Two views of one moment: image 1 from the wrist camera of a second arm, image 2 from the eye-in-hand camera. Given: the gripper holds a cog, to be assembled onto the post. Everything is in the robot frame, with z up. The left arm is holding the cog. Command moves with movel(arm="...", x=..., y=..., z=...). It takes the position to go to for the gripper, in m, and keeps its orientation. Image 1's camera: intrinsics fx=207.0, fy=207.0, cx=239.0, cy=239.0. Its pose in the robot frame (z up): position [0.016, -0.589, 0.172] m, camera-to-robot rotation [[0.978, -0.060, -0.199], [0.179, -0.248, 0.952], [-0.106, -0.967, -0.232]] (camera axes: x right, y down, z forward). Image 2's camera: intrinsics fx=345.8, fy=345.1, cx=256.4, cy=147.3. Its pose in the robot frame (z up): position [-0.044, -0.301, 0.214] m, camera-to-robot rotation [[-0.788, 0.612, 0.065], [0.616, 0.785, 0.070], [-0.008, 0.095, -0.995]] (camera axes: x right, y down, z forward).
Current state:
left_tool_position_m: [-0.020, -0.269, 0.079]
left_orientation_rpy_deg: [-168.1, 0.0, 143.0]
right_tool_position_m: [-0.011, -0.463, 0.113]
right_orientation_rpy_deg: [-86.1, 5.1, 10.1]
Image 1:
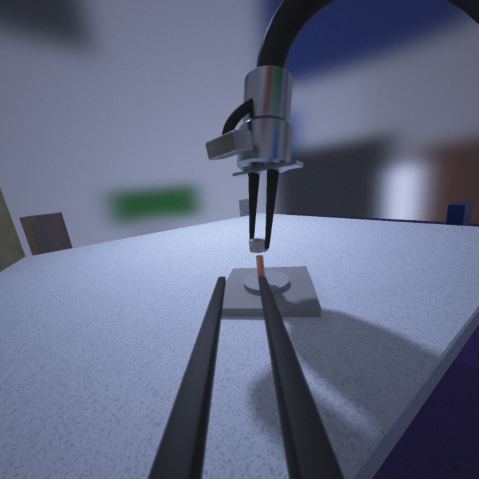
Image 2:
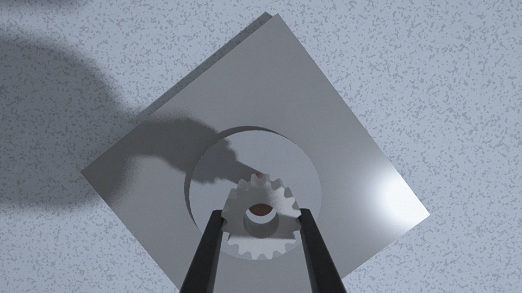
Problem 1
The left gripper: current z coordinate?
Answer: 0.079
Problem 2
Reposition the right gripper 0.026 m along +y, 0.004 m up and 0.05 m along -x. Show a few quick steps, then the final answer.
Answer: Now at [-0.011, -0.463, 0.113]
Move by [-0.050, 0.026, 0.004]
x: -0.011 - 0.050 = -0.061
y: -0.463 + 0.026 = -0.437
z: 0.113 + 0.004 = 0.117
Answer: movel(arm="right", x=-0.061, y=-0.437, z=0.117)
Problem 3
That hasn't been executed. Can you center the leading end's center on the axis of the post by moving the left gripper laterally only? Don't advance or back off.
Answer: movel(arm="left", x=-0.020, y=-0.269, z=0.079)
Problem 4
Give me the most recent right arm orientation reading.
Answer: [-86.1, 5.1, 10.1]
